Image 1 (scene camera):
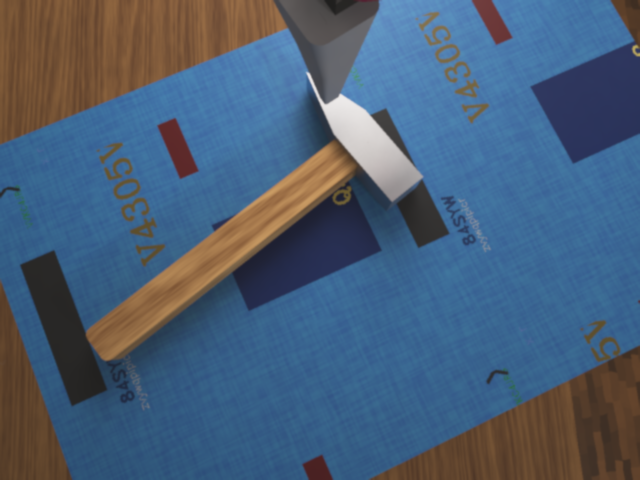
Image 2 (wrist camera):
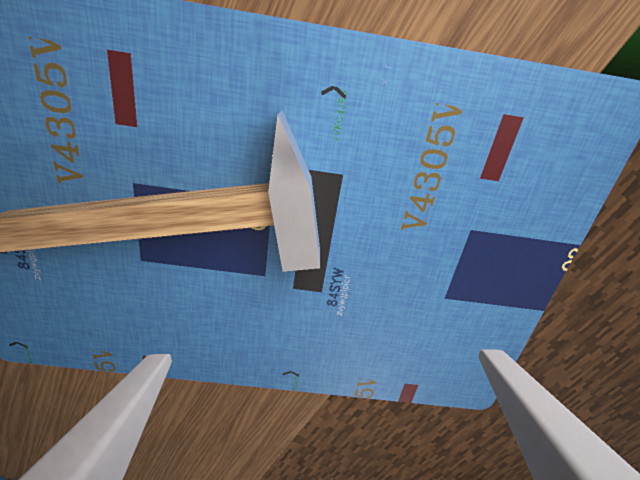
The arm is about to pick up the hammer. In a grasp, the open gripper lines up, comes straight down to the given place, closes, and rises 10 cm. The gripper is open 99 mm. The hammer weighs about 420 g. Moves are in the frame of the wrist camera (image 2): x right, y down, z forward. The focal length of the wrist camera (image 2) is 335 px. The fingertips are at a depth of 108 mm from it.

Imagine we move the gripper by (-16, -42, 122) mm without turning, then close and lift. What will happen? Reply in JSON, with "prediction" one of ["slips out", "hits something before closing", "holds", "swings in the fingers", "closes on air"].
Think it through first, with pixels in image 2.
Open fingertips: (226, 233) and (370, 231)
Their height above the table: 8 mm
Way in: clear.
The fingers overlap it by 18 mm from their tips.
Width at the pads: 25 mm
Once gripped, the pads press on it about 5° from head-on.
Weight: about 420 g
Center of mass: (275, 209), 25 mm horizontally from the middle of where it's gripped
The pads can hold that.
Answer: {"prediction": "holds"}

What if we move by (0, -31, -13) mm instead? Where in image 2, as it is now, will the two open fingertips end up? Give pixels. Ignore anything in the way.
(151, 263) and (500, 258)
